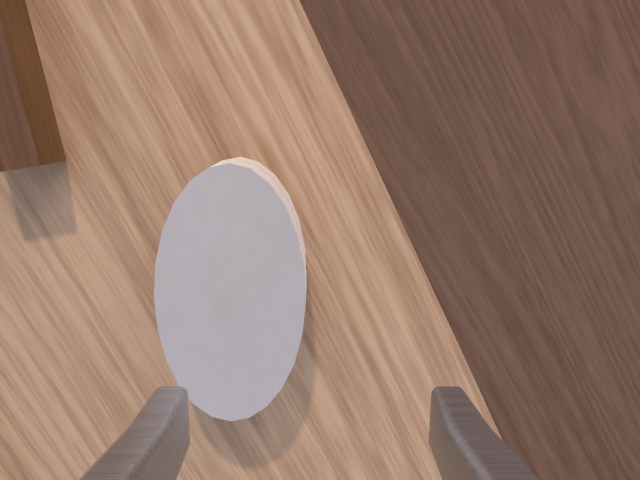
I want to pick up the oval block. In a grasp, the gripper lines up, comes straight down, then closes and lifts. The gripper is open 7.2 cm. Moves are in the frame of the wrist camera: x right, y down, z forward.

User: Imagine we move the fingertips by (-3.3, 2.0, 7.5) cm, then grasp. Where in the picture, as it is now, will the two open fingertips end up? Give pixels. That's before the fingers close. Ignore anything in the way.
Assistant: (155, 408) and (320, 408)

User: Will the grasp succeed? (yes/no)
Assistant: no
